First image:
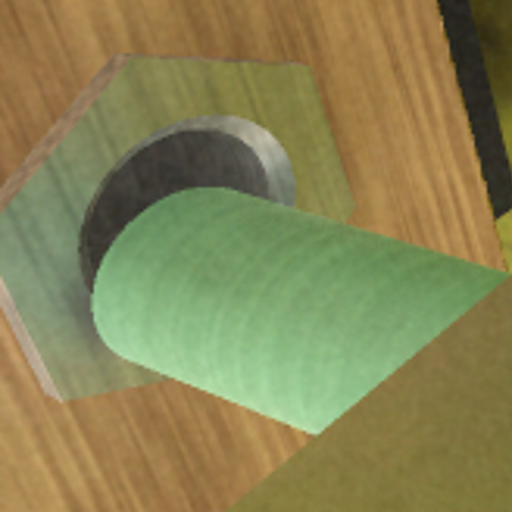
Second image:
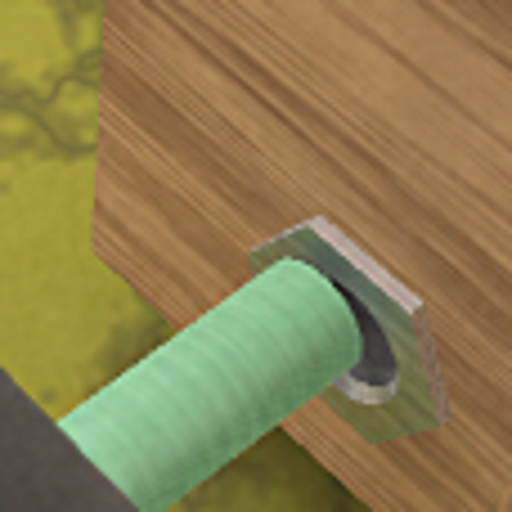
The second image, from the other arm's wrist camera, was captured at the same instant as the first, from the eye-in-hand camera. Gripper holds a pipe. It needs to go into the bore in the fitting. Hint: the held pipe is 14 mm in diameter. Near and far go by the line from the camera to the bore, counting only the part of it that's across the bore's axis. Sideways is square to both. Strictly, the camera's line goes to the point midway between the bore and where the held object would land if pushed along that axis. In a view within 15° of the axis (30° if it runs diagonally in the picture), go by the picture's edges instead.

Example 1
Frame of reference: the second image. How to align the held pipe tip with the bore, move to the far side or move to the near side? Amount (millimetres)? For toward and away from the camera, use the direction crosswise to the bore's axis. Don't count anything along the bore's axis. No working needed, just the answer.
Far side, 1.3 mm
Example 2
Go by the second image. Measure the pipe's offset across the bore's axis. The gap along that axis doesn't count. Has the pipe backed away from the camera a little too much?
No
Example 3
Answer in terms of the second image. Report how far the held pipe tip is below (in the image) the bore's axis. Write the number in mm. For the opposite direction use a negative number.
-3.8
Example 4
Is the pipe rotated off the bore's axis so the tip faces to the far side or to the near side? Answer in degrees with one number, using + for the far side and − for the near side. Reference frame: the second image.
0
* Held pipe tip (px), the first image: (188, 274)
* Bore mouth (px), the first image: (196, 220)
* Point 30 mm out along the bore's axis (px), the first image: (477, 311)
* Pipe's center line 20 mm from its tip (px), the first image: (370, 337)
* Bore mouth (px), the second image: (340, 338)
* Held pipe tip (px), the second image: (314, 314)
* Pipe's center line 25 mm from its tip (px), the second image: (142, 442)
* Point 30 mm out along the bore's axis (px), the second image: (135, 493)
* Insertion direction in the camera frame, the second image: [0.76, -0.56, 0.32]
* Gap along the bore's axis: 1.4 mm
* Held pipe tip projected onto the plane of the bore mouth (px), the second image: (324, 307)
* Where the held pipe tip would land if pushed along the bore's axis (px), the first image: (176, 270)
